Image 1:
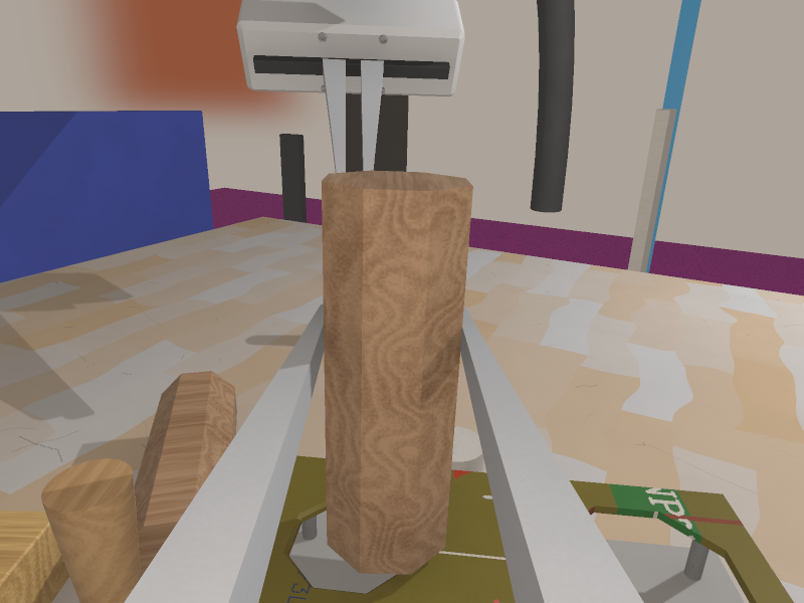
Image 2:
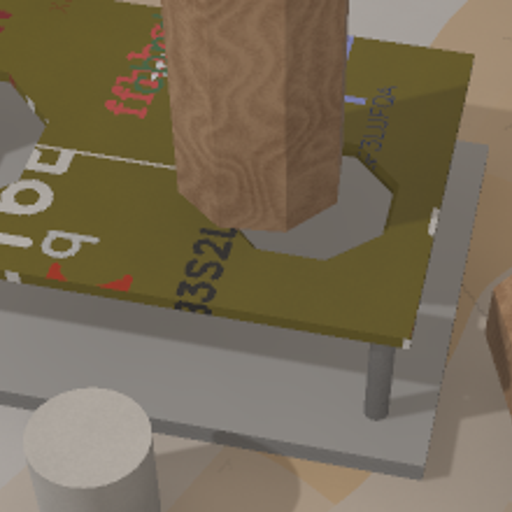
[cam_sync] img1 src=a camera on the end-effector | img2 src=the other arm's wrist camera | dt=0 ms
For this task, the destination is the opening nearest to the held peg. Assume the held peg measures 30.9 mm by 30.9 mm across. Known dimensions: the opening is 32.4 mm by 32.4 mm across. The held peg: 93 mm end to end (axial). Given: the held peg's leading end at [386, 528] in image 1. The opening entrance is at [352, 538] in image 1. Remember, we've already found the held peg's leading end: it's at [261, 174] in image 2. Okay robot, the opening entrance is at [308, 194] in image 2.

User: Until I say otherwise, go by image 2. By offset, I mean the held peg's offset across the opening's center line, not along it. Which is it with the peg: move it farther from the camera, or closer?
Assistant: Move it closer to the camera, 1.0 mm.
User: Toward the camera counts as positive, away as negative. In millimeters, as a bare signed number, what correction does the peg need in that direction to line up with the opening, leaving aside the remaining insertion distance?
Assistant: 1.0
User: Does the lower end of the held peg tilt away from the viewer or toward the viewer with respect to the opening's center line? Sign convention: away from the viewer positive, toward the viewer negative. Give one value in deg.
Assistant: +1
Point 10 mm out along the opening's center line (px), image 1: [352, 509]
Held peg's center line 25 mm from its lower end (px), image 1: [389, 450]
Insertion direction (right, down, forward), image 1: [-0.03, 0.94, 0.35]
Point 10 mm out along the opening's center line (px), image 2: [309, 153]
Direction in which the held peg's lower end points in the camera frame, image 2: [-0.02, 0.54, 0.84]
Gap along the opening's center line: 3.9 mm
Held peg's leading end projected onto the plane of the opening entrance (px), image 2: [261, 190]
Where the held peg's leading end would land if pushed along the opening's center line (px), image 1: [386, 539]
